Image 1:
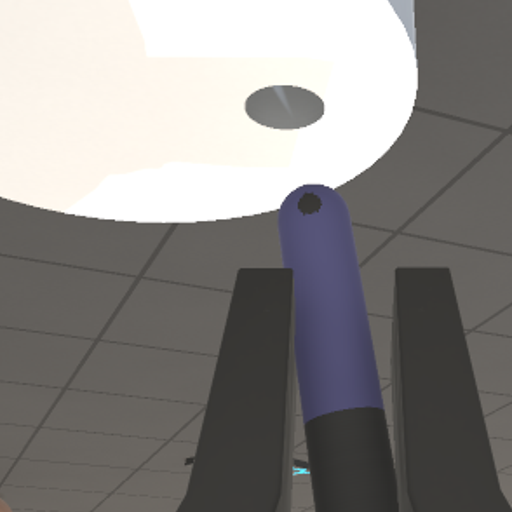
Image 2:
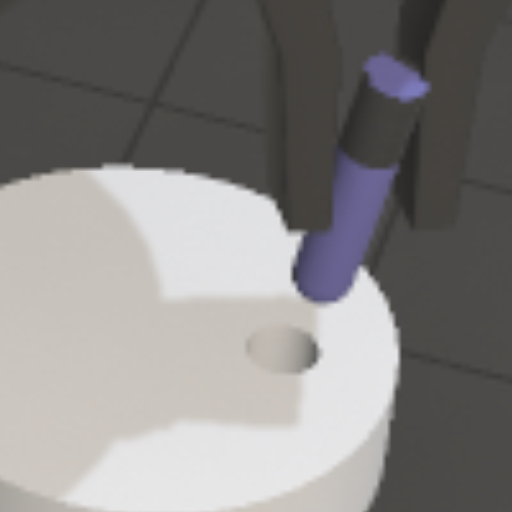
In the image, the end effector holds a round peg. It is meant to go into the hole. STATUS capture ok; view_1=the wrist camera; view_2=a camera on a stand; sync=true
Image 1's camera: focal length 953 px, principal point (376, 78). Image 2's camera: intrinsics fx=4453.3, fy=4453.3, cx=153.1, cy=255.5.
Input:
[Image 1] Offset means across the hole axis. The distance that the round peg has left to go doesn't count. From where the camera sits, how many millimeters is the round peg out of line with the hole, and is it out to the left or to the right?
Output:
2.9 mm, to the right

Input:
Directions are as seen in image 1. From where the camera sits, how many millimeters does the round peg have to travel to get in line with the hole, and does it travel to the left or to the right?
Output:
2.9 mm, to the left
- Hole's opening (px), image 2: (282, 349)
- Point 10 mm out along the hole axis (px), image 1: (281, 188)
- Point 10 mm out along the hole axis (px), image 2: (291, 287)
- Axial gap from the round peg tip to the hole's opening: 9.5 mm
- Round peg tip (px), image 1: (309, 188)
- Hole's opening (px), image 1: (284, 108)
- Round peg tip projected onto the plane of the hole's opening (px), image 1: (310, 112)

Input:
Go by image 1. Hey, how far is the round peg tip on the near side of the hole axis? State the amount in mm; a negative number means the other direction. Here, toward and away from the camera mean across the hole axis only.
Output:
-0.8

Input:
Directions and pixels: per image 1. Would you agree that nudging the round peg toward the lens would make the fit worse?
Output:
No
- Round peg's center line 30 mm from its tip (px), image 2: (384, 107)
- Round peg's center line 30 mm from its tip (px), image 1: (355, 489)
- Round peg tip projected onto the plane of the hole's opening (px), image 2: (307, 354)

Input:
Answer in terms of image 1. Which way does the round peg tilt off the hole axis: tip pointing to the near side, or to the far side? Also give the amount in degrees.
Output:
Near side, 2°
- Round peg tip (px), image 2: (315, 294)
